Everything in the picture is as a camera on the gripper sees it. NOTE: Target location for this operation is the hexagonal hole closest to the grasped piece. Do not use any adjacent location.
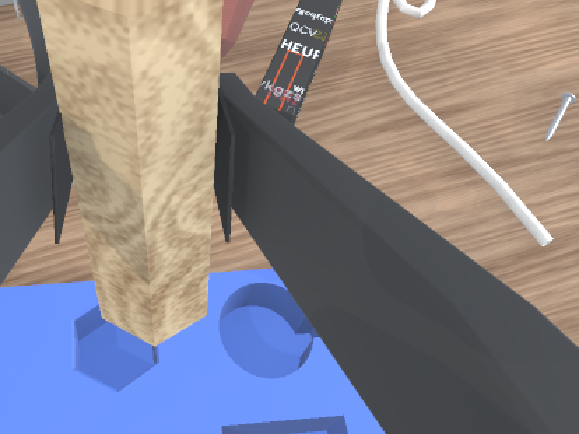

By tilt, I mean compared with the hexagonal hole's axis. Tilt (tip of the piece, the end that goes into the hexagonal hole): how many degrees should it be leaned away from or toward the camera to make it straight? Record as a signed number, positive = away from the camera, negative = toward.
6°

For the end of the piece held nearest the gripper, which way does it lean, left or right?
left

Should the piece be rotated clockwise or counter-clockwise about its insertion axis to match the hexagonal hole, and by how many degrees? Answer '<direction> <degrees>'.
counter-clockwise 4

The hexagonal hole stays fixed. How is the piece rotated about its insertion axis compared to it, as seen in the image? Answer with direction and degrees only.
clockwise 4 degrees

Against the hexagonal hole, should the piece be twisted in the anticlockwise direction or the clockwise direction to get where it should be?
anticlockwise

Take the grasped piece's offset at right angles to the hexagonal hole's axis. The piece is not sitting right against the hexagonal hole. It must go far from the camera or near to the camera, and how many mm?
Far from the camera, by 8.3 mm.

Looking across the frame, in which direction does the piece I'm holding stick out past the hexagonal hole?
To the right.

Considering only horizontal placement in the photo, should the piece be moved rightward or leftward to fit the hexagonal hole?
It should be moved leftward.

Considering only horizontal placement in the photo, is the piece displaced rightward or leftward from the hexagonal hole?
It's displaced rightward.
